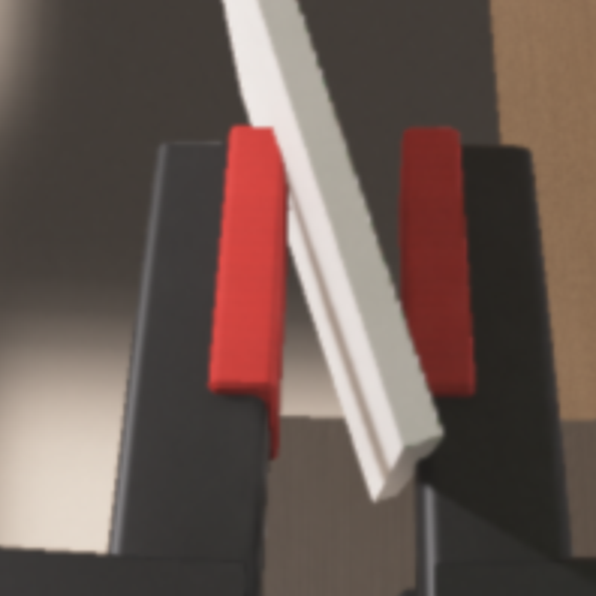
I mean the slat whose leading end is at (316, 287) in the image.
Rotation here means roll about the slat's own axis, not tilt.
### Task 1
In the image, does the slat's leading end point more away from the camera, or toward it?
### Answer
away
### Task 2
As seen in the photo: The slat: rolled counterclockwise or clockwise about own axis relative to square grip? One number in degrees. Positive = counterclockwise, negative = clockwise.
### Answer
18
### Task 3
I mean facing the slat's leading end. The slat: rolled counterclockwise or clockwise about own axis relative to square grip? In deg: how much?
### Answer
clockwise, 18 deg
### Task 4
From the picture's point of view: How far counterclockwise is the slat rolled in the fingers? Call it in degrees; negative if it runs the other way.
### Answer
18
